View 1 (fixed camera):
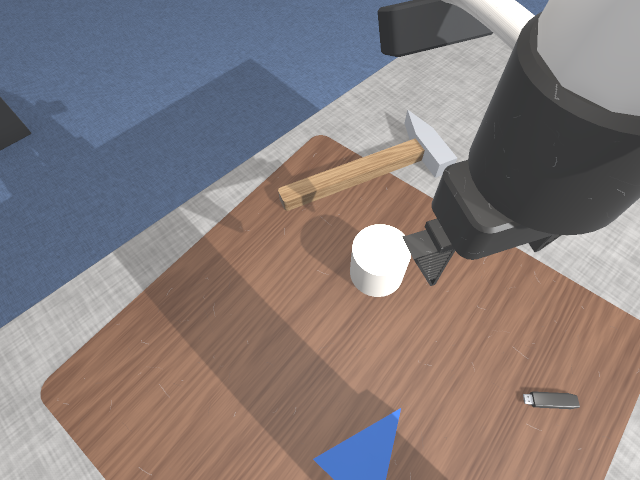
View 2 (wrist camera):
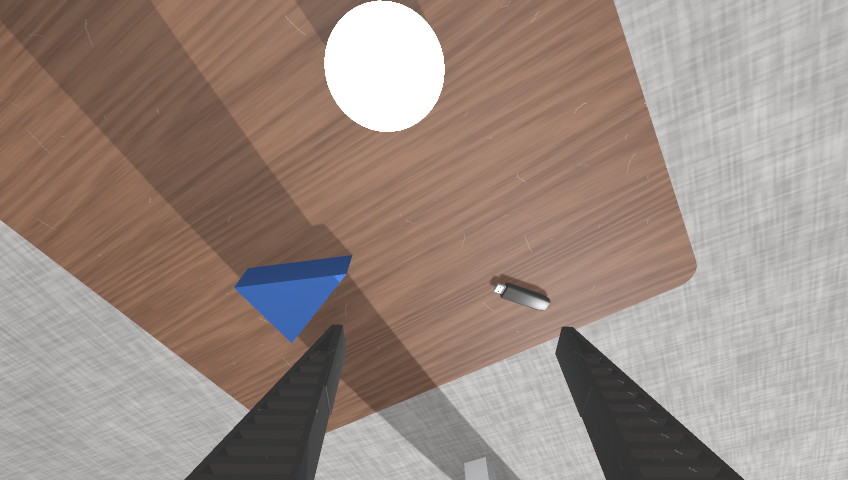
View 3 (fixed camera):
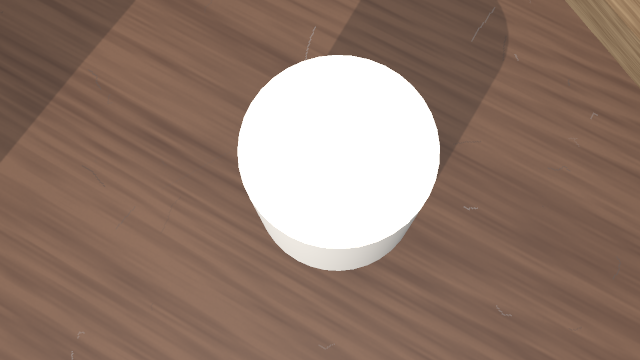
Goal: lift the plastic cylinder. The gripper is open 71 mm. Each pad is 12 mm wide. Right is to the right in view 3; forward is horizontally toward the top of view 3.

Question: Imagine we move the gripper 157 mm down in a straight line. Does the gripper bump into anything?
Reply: Yes
